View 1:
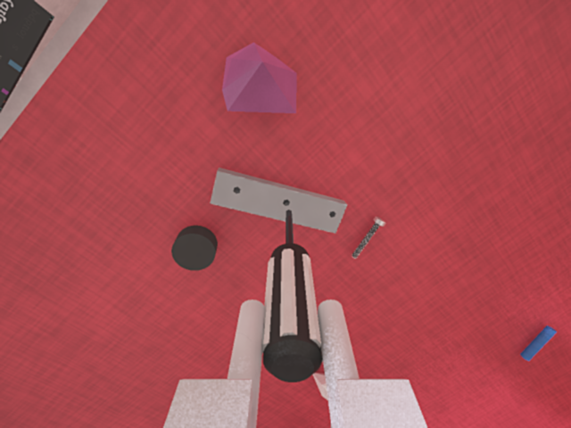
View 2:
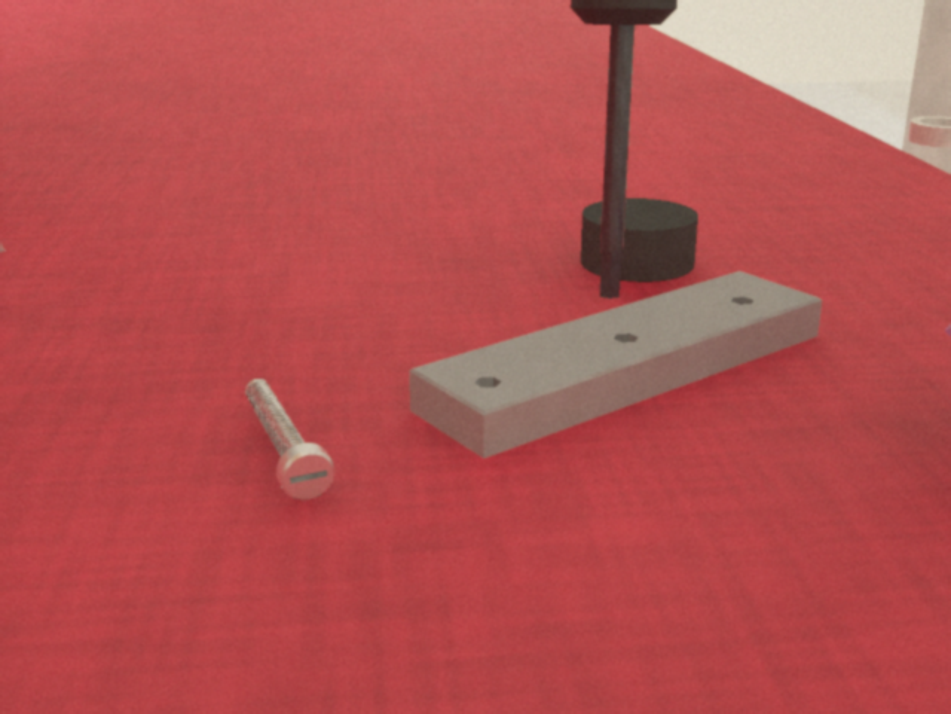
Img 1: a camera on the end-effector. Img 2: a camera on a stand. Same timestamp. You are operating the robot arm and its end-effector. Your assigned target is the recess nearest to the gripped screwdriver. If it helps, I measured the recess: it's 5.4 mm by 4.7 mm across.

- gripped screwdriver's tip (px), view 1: (288, 212)
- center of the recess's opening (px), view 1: (286, 202)
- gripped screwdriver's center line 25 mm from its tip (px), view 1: (289, 229)
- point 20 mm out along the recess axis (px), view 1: (289, 213)
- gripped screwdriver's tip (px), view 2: (609, 296)
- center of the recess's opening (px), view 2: (626, 338)
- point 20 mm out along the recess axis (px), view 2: (630, 246)
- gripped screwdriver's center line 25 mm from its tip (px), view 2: (615, 174)
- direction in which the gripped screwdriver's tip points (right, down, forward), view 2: [-0.01, 0.95, 0.30]
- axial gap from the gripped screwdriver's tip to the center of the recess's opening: 8.6 mm
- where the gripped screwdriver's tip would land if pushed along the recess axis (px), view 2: (607, 335)
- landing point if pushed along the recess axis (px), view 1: (287, 207)
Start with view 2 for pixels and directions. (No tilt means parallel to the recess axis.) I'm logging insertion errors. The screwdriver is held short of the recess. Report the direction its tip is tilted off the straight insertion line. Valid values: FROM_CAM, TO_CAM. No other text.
TO_CAM
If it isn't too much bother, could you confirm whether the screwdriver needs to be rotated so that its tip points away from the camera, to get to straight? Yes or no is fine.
Yes
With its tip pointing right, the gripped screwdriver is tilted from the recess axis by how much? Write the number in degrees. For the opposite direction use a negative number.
0
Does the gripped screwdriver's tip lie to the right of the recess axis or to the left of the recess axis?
left
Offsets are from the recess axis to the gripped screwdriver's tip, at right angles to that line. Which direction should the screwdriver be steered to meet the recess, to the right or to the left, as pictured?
It should be steered to the right.
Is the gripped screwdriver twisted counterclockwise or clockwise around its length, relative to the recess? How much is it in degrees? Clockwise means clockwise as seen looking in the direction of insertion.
Unclear from this view: probably between 1° clockwise and 29° counterclockwise. A closer look or another angle would help.
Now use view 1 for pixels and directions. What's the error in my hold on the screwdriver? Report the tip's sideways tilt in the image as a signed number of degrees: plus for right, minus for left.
6°
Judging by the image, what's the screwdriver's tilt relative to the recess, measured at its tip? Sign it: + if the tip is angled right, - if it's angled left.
6°
